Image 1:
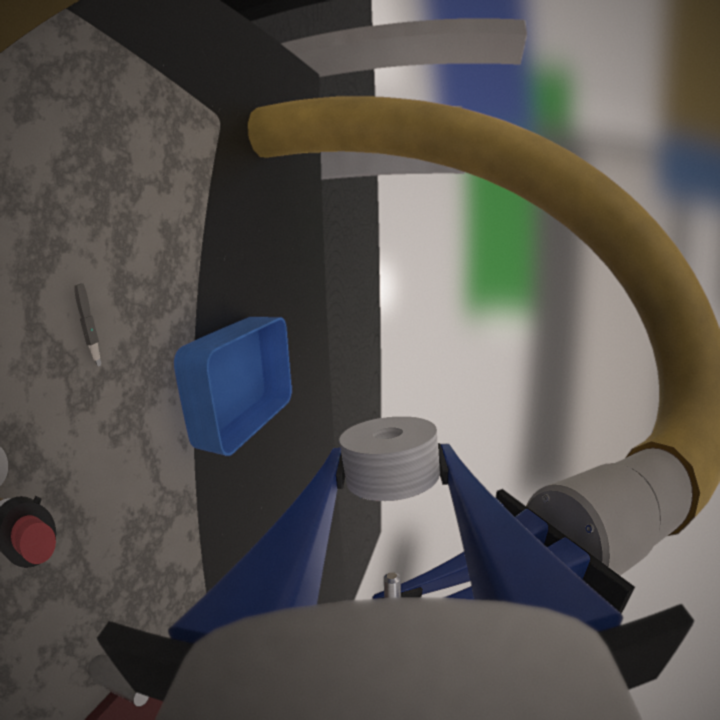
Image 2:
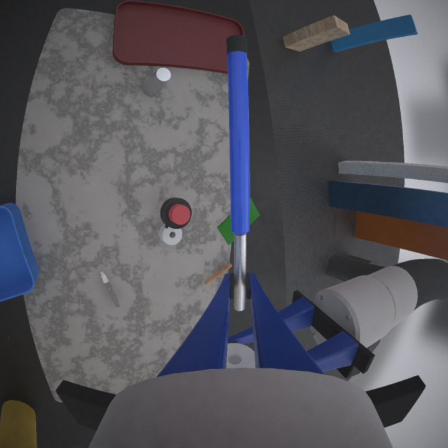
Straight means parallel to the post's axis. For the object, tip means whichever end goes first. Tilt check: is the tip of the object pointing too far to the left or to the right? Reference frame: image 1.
right
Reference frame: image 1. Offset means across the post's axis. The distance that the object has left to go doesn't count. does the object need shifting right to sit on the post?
no
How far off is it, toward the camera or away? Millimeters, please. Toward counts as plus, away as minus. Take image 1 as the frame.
-3.8 mm
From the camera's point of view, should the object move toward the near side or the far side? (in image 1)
Toward the near side.
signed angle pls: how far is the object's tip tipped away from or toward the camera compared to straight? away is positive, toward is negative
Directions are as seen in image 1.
-2°
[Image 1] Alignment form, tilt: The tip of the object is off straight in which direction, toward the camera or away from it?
The tip is off straight by 2° toward the camera.
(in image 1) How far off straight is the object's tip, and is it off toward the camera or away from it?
2°, toward the camera
